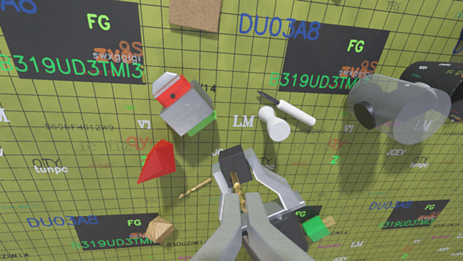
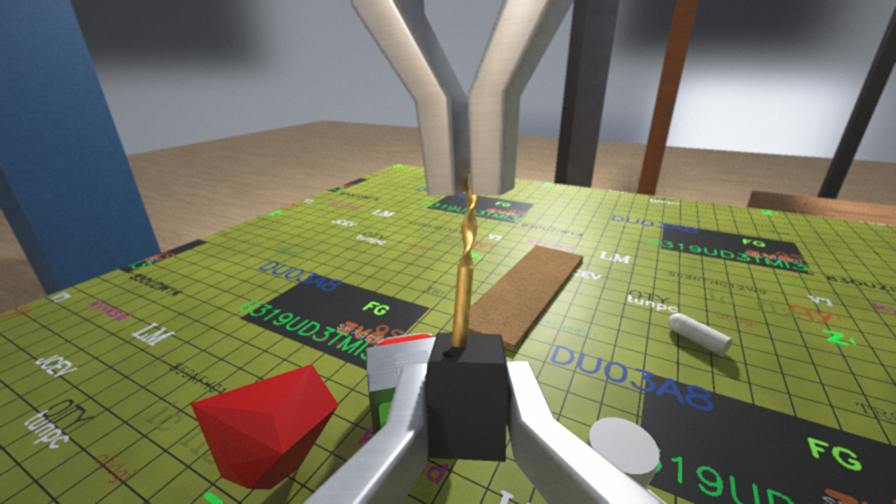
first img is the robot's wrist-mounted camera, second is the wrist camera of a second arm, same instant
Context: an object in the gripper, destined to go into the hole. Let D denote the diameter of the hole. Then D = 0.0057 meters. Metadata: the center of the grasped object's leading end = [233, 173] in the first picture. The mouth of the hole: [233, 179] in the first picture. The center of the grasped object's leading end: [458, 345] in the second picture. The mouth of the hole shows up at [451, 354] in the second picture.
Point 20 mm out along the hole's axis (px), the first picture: [233, 189]
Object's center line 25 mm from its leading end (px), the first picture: [237, 186]
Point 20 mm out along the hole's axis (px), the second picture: [451, 288]
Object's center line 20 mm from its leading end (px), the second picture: [464, 283]
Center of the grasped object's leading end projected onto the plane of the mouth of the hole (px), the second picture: [458, 347]
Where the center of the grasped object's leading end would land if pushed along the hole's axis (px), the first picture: [233, 173]
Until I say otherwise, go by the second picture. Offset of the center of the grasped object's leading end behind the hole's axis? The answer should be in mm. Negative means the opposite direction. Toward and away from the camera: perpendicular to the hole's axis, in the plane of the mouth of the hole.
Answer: 5.5
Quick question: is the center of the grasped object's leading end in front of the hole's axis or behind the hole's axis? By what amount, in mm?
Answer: 5.5 mm behind
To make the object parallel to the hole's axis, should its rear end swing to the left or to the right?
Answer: Left
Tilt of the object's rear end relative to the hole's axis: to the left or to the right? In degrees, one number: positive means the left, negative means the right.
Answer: -4
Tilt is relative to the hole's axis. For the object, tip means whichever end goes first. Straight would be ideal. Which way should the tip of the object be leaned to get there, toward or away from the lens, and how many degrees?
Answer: Toward the lens, 3°
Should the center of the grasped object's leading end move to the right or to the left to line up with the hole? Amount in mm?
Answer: 2.3 mm left
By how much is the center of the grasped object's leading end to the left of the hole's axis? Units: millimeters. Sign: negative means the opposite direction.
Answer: -2.3
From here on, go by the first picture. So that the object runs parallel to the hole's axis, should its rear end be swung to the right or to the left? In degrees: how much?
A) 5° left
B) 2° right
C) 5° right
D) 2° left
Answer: A
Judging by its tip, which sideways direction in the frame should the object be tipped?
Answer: Right
